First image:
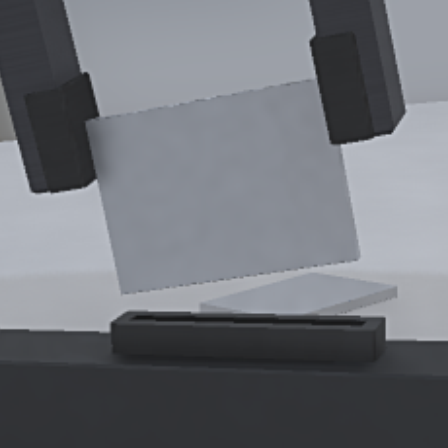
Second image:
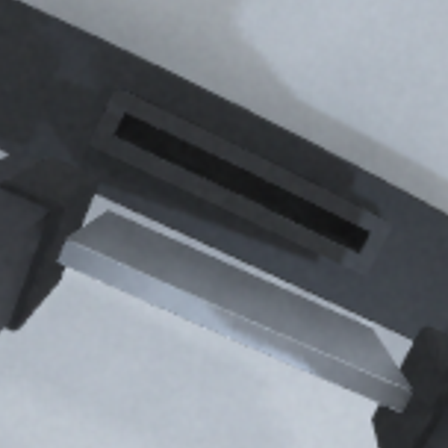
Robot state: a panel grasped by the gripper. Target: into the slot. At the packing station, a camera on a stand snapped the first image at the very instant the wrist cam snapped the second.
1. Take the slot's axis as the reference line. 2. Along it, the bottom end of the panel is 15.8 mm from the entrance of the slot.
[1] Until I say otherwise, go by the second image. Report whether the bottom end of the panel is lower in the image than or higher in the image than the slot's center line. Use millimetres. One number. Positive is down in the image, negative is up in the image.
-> 17

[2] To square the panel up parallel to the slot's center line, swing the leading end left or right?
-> left

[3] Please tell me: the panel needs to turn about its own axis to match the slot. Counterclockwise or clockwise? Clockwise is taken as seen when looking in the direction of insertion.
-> clockwise

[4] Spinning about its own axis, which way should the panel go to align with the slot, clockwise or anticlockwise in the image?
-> It should go clockwise.

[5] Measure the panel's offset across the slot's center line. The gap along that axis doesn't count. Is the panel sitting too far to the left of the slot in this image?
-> Yes

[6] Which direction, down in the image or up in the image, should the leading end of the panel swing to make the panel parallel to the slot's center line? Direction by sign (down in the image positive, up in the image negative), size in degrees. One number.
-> -4
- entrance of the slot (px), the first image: (245,320)
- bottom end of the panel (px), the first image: (238,276)
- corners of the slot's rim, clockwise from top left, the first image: (129,320), (136,314), (366,320), (361,325)
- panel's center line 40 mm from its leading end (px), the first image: (207,118)
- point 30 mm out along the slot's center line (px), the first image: (239,207)
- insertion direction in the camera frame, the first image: [0.06, 0.97, 0.23]
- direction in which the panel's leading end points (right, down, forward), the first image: [0.19, 0.97, 0.17]
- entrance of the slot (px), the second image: (246,184)
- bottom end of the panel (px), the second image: (238,278)
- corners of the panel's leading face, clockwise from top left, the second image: (108,209), (372,327), (363,344), (100,227)
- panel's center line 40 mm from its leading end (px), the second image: (238,322)
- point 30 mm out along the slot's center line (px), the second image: (268,207)
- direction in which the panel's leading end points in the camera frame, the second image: [-0.05, -0.20, 0.98]
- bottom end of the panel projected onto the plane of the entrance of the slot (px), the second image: (229,260)
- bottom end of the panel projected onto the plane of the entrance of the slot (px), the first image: (242,337)

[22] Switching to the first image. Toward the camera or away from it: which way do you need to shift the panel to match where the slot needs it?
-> Away

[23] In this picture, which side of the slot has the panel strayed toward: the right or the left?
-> It has strayed toward the left.
